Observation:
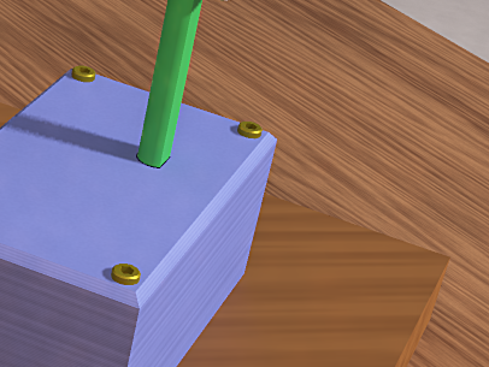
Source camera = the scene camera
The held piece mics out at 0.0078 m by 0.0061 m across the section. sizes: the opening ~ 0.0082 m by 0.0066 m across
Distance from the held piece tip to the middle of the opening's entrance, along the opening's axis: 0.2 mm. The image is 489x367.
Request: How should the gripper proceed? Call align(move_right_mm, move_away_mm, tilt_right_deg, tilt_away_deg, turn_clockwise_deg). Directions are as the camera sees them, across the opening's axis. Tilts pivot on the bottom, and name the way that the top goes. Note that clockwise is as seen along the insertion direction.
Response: align(0.0, -0.1, 0, 0, 0)
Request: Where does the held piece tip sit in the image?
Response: (155, 158)
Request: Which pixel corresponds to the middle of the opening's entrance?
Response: (155, 159)
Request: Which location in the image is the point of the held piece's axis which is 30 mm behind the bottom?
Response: (181, 28)
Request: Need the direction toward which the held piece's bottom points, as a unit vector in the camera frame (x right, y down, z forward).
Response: [-0.18, 0.81, 0.56]
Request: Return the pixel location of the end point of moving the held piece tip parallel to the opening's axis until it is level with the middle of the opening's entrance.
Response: (155, 158)
